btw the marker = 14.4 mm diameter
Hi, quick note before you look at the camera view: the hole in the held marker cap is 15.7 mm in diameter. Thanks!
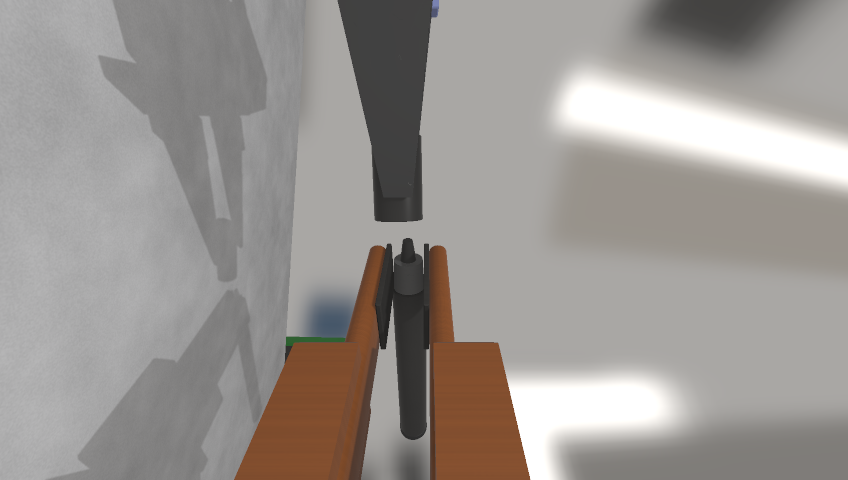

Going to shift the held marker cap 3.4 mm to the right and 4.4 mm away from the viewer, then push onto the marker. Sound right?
Not yet. Swing the held marker cap's rear end 18° toward the viewer, pivoting on its leading end. Then make that move, and push it straight on.
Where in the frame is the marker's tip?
(407, 240)
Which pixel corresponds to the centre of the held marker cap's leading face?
(398, 219)
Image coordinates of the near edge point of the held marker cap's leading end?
(398, 222)
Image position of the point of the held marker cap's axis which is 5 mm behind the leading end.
(398, 207)
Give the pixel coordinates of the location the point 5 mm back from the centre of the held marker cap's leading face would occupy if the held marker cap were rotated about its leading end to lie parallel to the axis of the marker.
(398, 208)
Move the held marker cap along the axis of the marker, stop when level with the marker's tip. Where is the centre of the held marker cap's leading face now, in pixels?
(399, 245)
